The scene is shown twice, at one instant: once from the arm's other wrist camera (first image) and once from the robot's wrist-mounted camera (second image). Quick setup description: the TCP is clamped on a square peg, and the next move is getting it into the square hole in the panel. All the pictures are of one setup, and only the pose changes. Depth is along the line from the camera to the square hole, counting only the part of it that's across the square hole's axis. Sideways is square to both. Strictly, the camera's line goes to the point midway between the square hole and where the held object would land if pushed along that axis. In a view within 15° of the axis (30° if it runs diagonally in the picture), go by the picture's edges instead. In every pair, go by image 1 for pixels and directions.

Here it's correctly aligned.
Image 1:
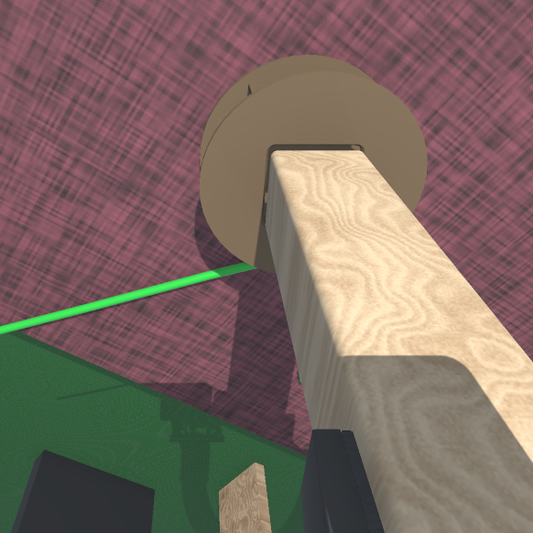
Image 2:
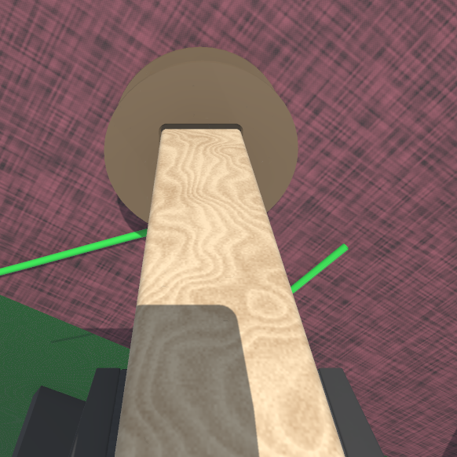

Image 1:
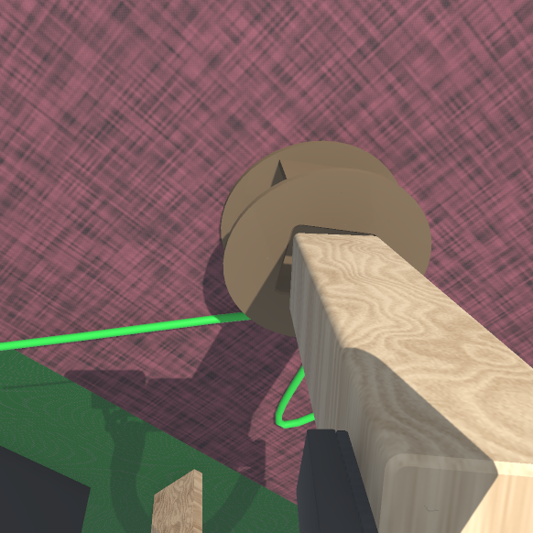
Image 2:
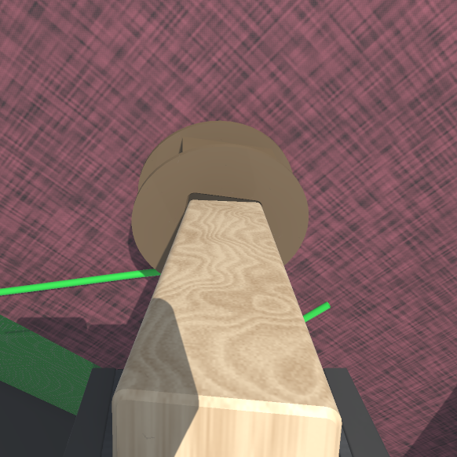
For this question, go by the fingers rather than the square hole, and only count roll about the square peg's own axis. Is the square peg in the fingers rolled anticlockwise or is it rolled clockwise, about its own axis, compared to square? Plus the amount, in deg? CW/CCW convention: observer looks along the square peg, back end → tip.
Clockwise, 1 deg

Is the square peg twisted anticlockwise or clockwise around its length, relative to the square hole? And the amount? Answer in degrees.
Anticlockwise, 9 deg

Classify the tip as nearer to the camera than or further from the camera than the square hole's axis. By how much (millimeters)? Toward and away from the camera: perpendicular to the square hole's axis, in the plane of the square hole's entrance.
0 mm
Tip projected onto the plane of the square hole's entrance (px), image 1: [328, 263]
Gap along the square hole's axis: 9 mm

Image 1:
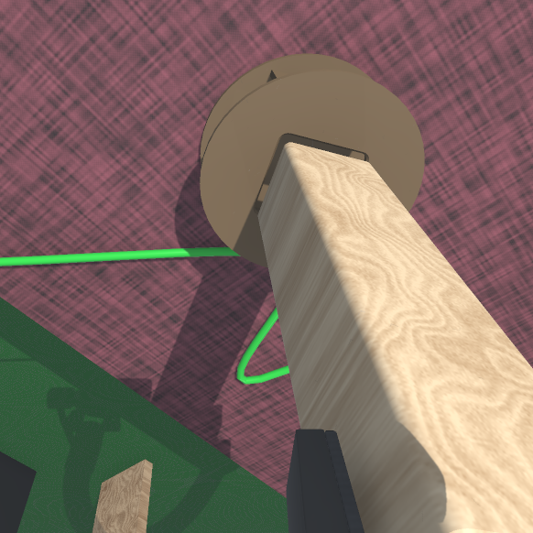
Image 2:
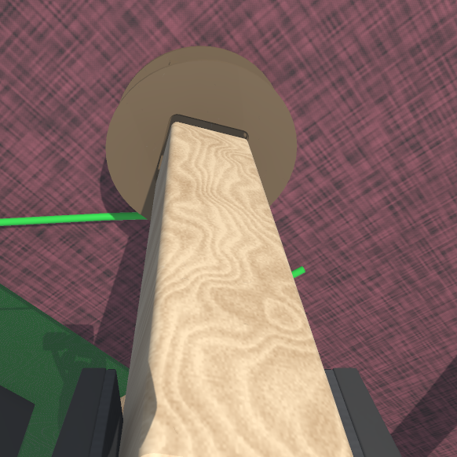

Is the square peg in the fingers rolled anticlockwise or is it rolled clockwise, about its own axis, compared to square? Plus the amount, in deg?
Clockwise, 15 deg

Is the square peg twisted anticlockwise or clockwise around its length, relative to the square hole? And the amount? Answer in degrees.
0 deg

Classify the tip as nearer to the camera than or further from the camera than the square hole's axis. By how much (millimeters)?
0 mm
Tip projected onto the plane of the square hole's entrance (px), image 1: [309, 185]
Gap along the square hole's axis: 6 mm

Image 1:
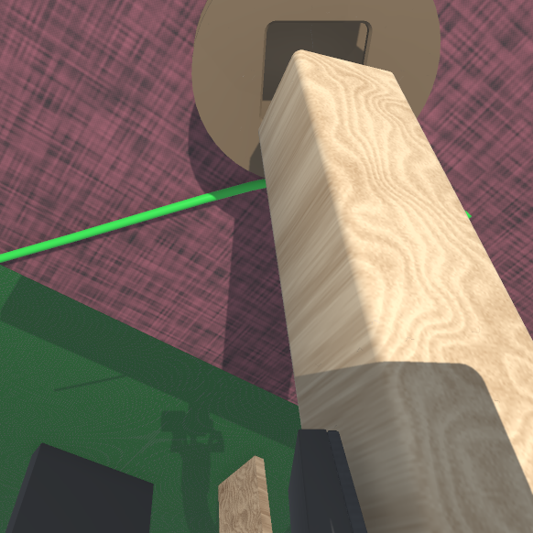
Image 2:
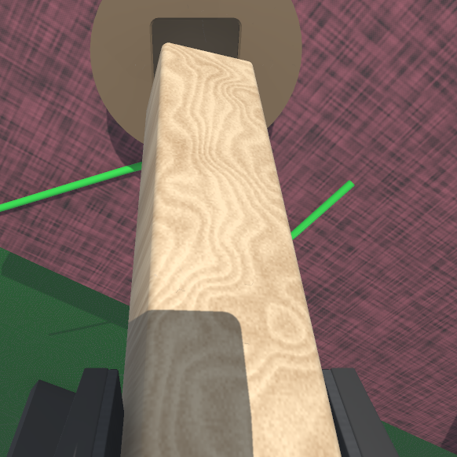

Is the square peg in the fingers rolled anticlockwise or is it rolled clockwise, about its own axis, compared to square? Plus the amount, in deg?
Clockwise, 15 deg

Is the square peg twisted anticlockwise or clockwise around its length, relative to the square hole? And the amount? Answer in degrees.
Clockwise, 15 deg

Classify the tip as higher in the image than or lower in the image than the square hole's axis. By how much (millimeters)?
Lower, 7 mm
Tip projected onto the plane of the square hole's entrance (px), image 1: [312, 92]
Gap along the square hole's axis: 17 mm
